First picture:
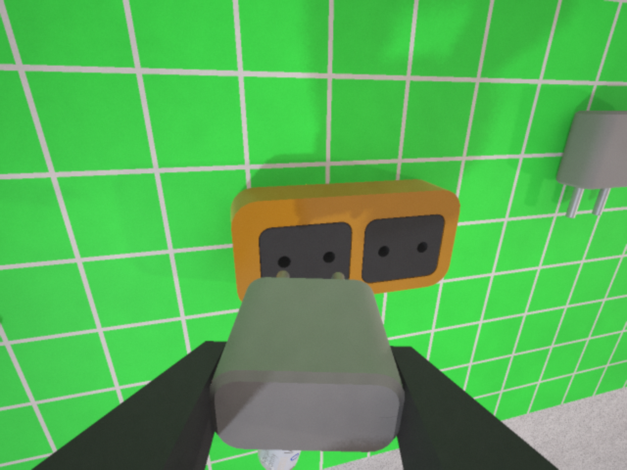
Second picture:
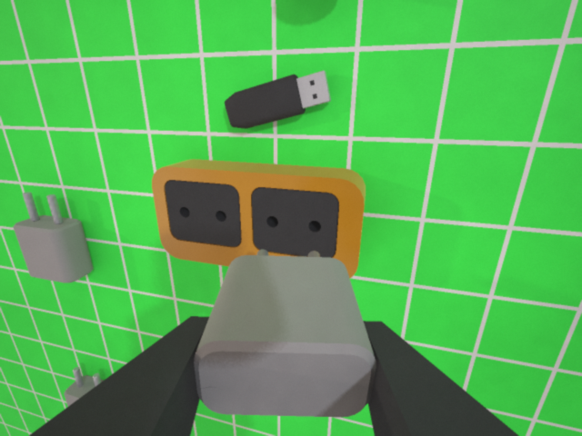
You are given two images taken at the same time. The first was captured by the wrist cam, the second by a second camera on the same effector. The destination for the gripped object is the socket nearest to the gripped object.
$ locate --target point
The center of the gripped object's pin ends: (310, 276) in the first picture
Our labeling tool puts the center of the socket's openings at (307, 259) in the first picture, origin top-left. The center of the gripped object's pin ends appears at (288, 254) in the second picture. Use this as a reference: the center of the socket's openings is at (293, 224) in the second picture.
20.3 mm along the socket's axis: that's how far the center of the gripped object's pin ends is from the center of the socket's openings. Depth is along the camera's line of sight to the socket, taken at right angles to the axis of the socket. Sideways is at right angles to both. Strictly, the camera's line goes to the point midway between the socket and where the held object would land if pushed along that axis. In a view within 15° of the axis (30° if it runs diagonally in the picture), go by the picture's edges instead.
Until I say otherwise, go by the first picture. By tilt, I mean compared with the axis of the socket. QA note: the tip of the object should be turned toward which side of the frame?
Left
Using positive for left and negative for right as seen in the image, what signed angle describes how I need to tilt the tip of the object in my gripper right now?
13°
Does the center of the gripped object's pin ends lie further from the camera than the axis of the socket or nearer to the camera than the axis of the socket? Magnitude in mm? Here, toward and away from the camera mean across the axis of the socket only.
5.1 mm nearer
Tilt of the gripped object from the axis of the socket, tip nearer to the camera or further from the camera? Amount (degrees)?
7 deg further
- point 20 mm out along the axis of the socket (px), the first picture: (319, 284)
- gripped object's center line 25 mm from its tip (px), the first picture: (309, 320)
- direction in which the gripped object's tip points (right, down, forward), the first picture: [0.00, -0.36, 0.93]
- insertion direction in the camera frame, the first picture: [-0.25, -0.37, 0.90]
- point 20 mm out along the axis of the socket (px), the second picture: (279, 243)
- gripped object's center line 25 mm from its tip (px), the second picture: (287, 295)
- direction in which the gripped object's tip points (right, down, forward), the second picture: [0.00, -0.36, 0.93]
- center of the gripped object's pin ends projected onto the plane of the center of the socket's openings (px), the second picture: (300, 233)
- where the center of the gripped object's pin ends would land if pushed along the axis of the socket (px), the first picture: (298, 251)
